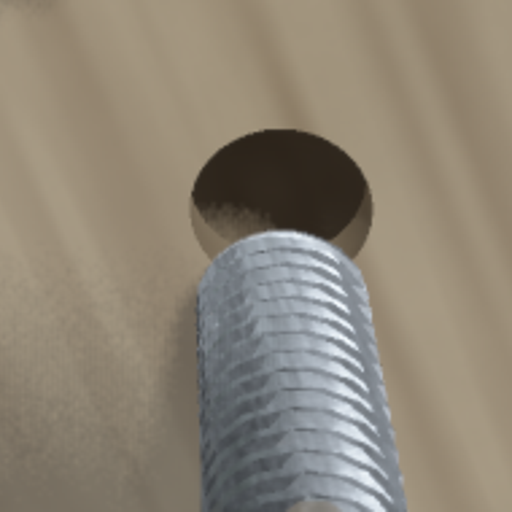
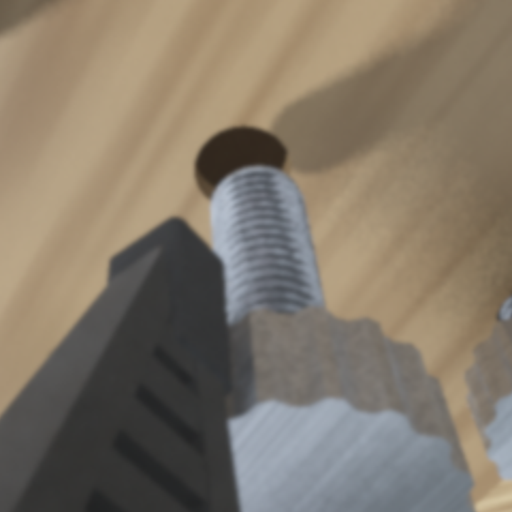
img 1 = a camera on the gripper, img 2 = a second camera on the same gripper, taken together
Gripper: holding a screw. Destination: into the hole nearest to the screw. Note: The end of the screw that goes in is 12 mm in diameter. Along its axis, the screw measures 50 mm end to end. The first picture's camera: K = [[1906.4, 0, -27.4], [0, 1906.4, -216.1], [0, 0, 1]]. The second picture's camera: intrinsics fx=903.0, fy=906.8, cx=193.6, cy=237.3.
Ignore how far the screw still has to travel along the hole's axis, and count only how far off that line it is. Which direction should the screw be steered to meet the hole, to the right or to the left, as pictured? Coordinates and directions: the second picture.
It should be steered to the left.
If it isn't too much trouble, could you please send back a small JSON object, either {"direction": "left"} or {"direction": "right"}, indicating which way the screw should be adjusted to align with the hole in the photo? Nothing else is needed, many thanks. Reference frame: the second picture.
{"direction": "left"}
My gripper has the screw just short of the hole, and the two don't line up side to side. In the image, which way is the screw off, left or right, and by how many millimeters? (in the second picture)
Right, 1.4 mm
